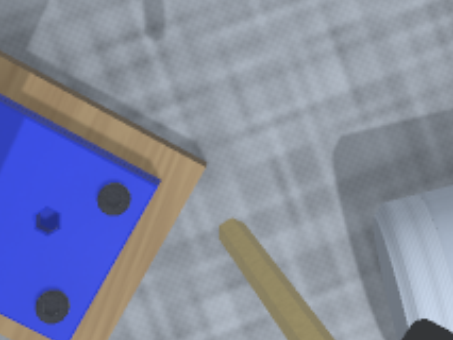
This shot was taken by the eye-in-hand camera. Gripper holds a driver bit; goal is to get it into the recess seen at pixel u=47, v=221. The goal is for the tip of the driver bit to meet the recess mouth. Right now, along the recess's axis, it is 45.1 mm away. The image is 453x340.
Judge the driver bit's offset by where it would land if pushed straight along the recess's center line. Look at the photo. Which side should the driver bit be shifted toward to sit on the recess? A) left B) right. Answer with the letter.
A

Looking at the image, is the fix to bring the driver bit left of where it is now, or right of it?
The fix is to bring it left.

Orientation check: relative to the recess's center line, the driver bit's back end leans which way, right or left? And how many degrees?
right, 13 deg

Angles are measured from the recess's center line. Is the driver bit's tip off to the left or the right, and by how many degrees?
The left, 13°

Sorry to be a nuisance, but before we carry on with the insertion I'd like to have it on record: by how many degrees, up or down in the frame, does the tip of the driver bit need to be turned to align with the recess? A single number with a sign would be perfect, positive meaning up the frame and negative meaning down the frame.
-8°

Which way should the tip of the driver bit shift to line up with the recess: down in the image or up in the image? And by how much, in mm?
down, 5 mm

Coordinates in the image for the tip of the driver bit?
(231, 230)

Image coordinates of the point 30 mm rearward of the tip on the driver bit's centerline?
(286, 306)

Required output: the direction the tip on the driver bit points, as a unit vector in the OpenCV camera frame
[-0.36, -0.16, 0.92]

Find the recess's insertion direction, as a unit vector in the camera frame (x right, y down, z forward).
[-0.14, -0.02, 0.99]

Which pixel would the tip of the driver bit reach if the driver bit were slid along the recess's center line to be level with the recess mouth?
(235, 189)
